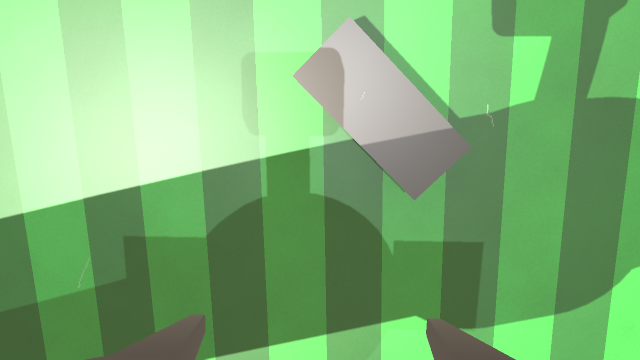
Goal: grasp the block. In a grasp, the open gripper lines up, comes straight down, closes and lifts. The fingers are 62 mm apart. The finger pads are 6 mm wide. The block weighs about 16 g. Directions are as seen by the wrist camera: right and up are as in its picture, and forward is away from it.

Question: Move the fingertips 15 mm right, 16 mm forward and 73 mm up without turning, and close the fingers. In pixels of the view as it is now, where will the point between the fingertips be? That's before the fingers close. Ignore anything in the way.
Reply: (364, 77)

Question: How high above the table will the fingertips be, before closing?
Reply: 7 mm

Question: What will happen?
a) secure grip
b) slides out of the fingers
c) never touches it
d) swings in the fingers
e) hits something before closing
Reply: a

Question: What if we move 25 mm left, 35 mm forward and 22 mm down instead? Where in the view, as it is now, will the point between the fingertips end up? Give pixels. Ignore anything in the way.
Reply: (245, 353)
